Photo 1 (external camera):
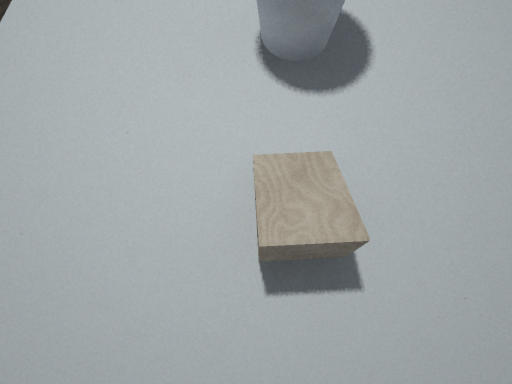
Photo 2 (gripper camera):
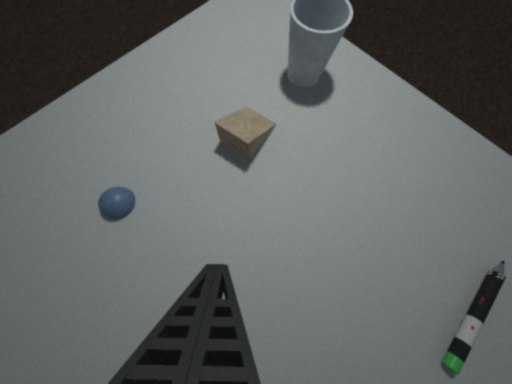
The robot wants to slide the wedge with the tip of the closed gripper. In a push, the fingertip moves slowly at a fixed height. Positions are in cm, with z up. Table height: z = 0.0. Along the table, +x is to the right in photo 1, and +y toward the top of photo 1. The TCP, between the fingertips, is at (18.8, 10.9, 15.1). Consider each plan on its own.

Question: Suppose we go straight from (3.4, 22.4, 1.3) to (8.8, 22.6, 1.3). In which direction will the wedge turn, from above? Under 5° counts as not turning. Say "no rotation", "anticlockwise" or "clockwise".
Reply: anticlockwise

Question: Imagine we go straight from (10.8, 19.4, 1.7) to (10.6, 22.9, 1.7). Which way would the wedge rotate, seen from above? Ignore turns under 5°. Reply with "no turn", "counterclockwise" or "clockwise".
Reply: counterclockwise

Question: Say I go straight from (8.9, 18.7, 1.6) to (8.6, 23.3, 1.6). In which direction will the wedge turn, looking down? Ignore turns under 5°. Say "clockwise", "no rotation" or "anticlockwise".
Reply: clockwise
